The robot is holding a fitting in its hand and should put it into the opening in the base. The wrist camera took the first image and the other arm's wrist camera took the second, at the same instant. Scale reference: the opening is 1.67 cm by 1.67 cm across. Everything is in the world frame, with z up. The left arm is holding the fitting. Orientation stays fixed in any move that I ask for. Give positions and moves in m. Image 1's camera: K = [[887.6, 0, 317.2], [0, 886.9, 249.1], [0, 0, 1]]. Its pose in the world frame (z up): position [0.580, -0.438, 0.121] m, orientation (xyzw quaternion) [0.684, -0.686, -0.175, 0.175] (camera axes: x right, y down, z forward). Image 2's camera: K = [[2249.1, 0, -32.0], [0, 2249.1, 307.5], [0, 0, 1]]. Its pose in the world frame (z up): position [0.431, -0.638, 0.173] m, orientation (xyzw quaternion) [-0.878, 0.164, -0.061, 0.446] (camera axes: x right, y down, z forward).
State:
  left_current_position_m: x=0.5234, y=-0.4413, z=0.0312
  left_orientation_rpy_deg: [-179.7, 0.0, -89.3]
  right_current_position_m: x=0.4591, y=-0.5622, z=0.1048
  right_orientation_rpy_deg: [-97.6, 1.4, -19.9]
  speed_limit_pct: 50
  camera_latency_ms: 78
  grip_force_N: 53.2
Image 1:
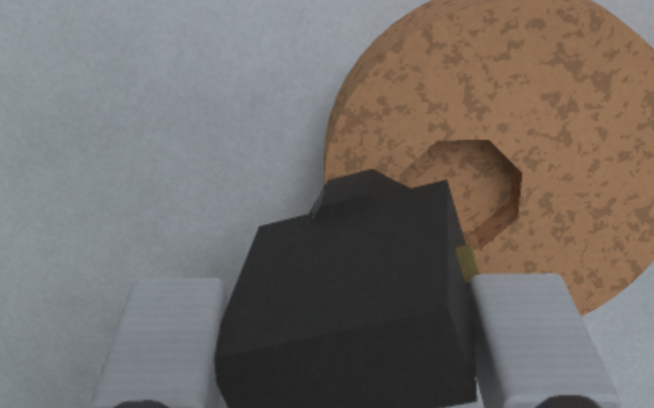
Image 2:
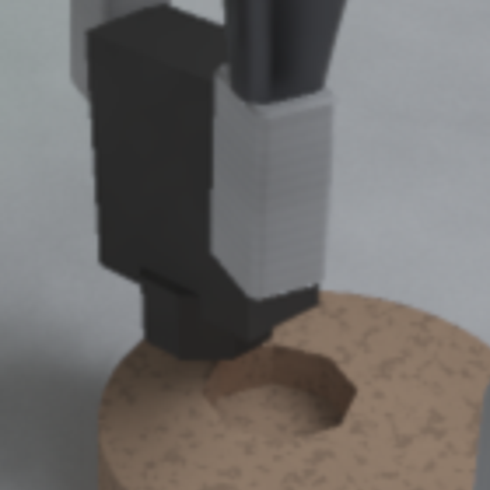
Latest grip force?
53.2 N

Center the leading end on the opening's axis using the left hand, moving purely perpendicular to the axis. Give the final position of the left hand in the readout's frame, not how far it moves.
x=0.5265, y=-0.4540, z=0.0312

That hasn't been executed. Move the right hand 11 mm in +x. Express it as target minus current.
x=0.0110, y=0.0000, z=0.0000
